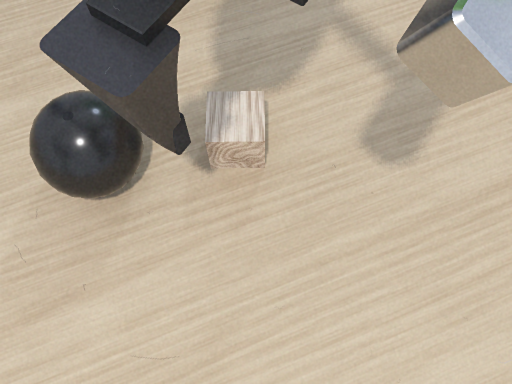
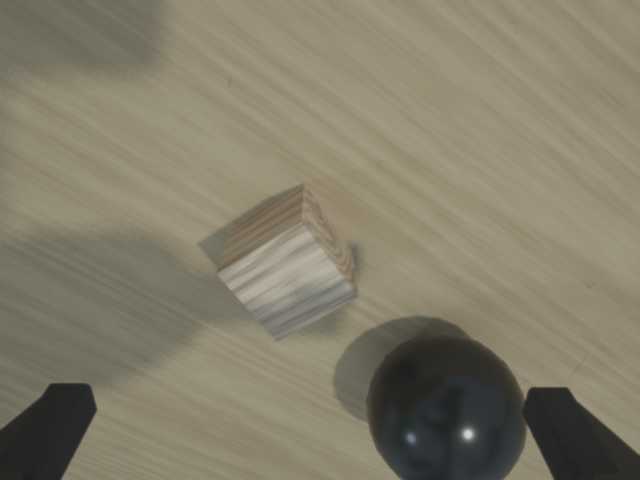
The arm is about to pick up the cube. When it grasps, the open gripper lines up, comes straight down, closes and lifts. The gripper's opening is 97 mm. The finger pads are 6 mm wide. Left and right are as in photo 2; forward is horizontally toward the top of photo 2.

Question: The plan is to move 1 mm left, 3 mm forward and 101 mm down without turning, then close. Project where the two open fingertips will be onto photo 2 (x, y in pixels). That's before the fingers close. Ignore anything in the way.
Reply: (191, 206) and (427, 209)

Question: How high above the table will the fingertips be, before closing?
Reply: 8 mm

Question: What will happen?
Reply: It slips out as the fingers close.

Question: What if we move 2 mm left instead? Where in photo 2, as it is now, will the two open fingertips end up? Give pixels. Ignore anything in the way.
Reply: (85, 395) and (515, 398)

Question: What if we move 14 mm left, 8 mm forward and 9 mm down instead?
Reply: (44, 345) and (458, 349)

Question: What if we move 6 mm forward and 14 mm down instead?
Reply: (113, 335) and (506, 339)

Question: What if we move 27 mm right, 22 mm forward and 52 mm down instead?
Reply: (241, 212) and (562, 216)
